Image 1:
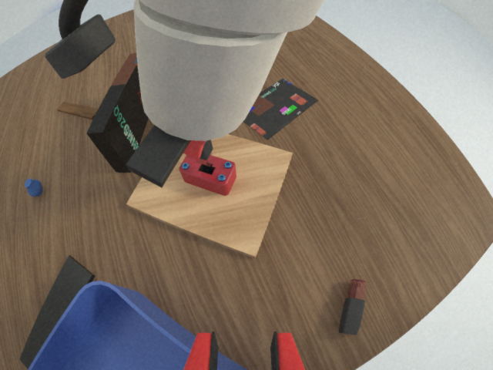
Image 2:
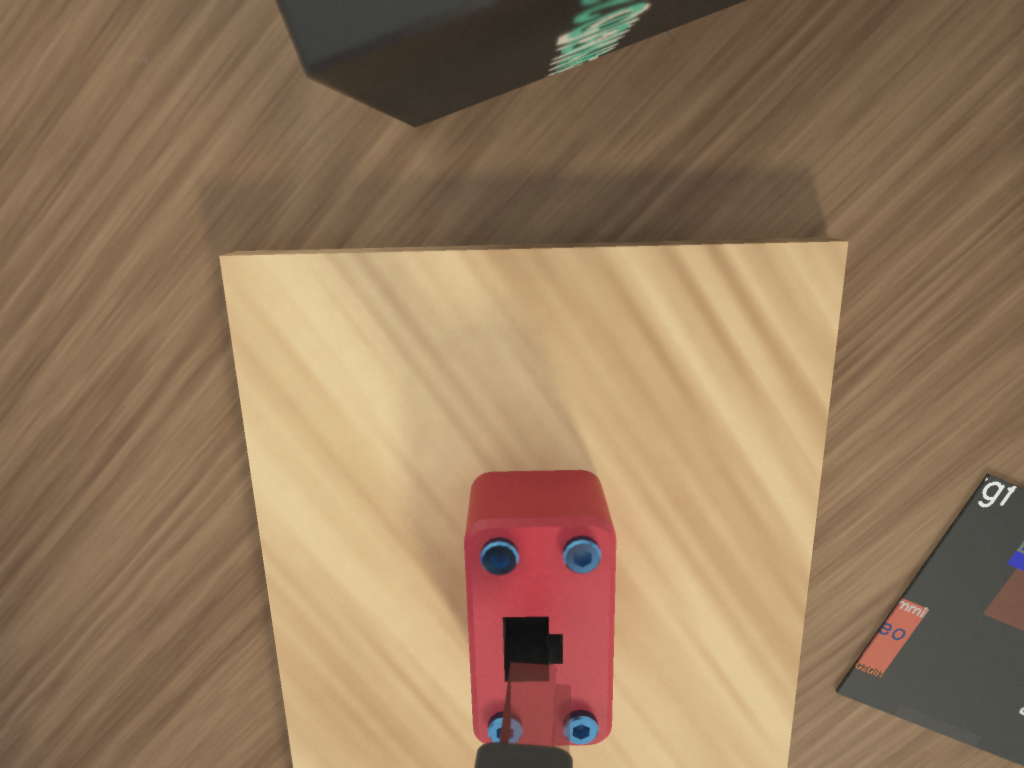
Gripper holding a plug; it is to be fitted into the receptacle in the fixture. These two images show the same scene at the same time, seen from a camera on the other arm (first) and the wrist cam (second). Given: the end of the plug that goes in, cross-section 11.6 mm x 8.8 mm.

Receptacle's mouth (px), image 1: (206, 169)
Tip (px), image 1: (205, 161)
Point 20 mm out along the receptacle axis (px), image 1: (202, 154)
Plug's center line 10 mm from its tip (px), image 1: (203, 154)
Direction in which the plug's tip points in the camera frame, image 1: [0.02, 0.38, 0.92]
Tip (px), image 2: (533, 694)
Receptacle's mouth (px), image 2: (526, 649)
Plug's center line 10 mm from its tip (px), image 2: (527, 750)
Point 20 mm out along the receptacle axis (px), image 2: (529, 748)
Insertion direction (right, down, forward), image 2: [0.00, -0.29, 0.96]
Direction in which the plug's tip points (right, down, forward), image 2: [0.10, -0.33, 0.94]
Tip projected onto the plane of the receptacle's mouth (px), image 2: (531, 649)
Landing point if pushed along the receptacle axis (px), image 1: (207, 168)

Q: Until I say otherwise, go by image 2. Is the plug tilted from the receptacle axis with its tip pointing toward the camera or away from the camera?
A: Toward

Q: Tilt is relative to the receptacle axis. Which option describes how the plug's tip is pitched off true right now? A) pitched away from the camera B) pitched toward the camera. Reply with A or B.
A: B

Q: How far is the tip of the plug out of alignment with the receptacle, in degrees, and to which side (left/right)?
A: 6 degrees, right

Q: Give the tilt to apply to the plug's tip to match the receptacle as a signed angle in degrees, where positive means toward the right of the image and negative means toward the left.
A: -6°

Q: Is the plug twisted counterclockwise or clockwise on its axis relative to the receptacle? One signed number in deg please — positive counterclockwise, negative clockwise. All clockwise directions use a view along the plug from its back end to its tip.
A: -1

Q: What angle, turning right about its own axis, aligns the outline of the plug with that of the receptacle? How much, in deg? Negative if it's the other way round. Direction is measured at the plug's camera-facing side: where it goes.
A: -1

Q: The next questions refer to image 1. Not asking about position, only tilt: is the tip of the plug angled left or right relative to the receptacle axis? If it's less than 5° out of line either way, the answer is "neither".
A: neither
